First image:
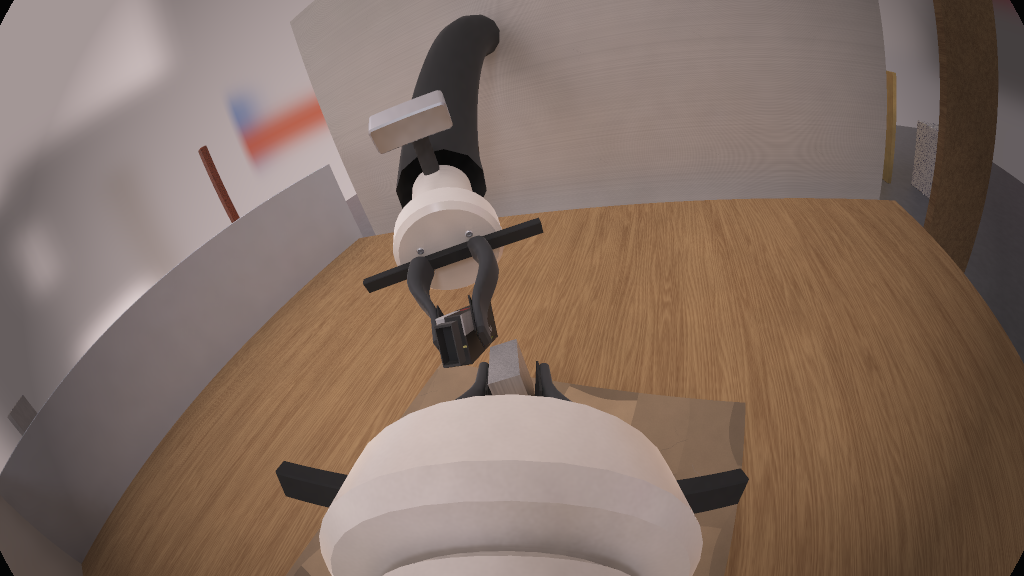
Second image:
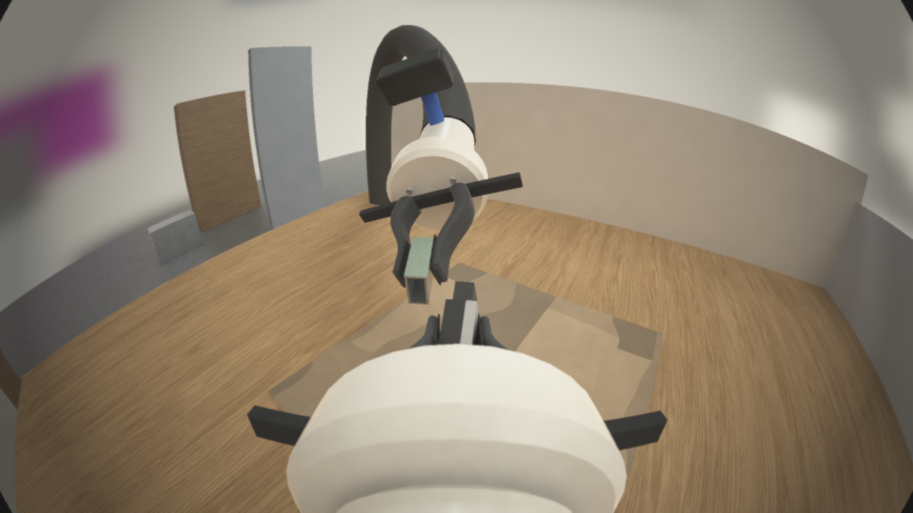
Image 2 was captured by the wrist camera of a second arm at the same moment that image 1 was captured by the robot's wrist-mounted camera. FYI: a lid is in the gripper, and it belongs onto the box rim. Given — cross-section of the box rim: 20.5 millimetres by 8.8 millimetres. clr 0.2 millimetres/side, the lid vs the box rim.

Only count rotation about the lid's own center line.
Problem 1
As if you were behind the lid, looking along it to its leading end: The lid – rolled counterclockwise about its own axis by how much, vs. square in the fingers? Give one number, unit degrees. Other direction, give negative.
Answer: +20

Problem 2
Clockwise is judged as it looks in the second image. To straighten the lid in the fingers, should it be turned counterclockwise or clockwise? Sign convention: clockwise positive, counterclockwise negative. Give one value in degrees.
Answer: -20

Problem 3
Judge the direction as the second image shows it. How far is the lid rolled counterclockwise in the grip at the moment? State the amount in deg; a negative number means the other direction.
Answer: -20

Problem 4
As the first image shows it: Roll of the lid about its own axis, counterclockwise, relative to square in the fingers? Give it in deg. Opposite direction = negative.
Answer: +20
